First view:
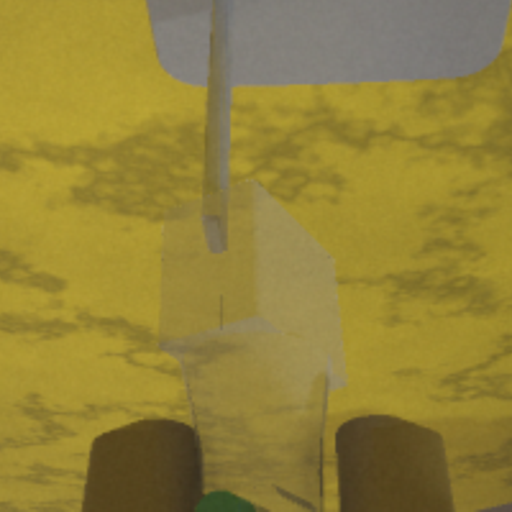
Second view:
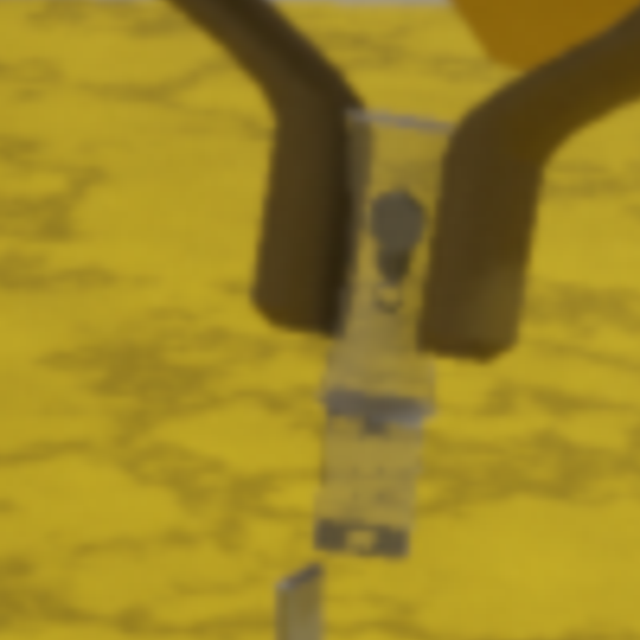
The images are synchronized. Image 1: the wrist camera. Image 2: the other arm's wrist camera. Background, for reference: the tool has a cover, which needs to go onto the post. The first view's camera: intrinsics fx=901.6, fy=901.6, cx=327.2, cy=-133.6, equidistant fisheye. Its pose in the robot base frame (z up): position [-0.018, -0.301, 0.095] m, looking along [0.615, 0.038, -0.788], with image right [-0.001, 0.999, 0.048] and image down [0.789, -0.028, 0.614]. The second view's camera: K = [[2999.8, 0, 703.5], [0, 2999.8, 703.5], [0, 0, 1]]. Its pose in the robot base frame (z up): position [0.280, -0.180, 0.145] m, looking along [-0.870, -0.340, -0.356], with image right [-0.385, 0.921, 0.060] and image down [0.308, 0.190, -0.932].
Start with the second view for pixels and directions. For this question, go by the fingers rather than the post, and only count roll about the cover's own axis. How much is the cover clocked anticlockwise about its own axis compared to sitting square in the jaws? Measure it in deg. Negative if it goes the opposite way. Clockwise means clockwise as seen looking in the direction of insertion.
27
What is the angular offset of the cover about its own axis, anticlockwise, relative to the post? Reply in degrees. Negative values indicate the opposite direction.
27
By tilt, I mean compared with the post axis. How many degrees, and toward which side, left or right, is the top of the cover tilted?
5 degrees, right
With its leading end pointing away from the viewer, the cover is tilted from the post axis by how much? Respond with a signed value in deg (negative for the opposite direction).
-5
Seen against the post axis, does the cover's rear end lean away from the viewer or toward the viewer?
away
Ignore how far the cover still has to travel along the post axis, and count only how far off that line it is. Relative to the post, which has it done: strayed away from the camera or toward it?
away
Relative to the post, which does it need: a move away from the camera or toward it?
toward
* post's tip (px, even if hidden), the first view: (214, 238)
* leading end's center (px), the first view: (251, 236)
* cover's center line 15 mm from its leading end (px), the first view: (258, 399)
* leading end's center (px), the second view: (361, 539)
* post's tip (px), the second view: (300, 573)
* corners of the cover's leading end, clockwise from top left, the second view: (318, 517), (409, 528), (407, 562), (311, 551)
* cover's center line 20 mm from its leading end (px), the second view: (385, 323)
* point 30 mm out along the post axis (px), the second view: (304, 246)
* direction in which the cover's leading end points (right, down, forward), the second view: [-0.14, 0.95, 0.27]
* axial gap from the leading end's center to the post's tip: 2.5 mm
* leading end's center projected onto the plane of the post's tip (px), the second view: (361, 565)
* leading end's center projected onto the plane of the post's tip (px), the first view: (251, 210)
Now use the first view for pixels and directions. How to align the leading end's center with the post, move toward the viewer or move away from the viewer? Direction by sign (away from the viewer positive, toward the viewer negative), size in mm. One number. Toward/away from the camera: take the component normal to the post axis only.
5.2
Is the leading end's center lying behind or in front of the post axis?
in front
